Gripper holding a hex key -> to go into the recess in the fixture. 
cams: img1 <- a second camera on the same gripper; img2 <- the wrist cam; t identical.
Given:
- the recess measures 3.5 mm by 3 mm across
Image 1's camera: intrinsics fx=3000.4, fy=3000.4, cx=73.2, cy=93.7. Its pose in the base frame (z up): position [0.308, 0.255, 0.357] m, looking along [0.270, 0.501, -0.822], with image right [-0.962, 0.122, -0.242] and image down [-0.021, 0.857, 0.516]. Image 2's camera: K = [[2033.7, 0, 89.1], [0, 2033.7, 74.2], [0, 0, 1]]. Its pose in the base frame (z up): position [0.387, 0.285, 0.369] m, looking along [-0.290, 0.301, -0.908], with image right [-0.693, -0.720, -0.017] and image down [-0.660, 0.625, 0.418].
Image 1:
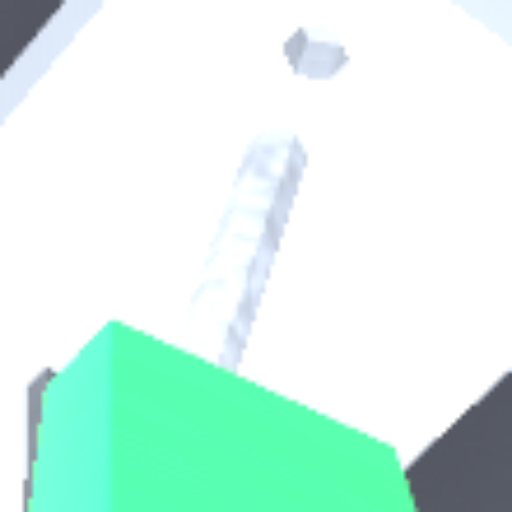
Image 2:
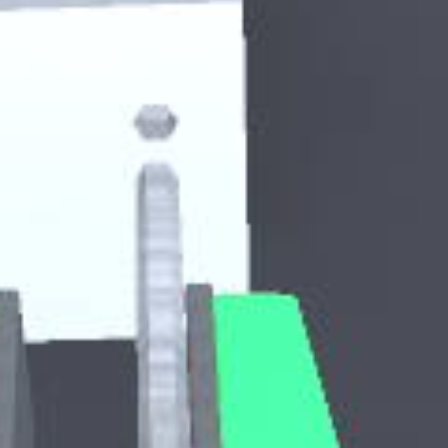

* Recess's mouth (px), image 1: (315, 53)
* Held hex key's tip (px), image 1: (278, 150)
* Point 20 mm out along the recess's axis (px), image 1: (235, 281)
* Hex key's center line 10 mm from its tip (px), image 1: (236, 269)
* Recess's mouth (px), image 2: (155, 122)
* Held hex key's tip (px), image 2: (157, 177)
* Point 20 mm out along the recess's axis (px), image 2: (159, 253)
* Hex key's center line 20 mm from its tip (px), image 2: (161, 325)
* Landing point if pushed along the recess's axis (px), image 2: (155, 120)
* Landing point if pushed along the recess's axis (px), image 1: (313, 51)
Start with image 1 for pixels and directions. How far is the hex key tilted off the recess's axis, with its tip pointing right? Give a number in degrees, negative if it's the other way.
0.0
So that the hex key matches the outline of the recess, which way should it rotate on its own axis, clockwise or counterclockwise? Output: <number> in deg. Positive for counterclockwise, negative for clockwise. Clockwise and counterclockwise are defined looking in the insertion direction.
0.0
